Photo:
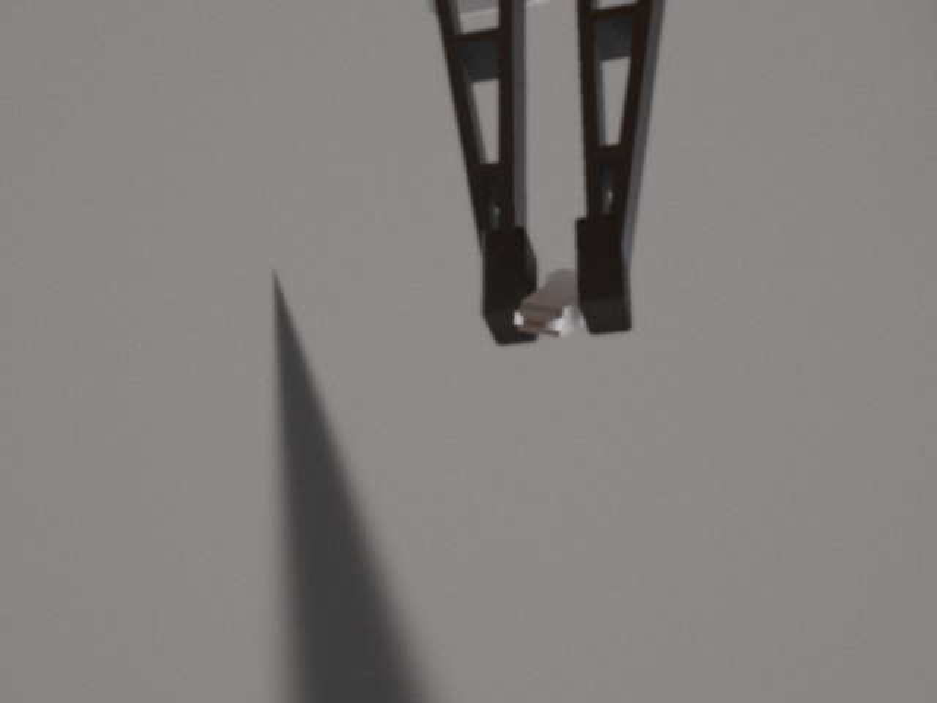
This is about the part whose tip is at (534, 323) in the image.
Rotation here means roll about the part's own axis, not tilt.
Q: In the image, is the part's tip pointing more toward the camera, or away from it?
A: Toward

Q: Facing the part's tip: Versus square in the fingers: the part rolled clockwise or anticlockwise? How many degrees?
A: Clockwise, 16°

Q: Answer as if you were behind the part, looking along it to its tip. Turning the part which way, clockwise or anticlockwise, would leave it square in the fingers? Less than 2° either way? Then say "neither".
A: Clockwise

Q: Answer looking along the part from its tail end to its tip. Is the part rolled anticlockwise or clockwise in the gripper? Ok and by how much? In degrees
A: Anticlockwise, 16°
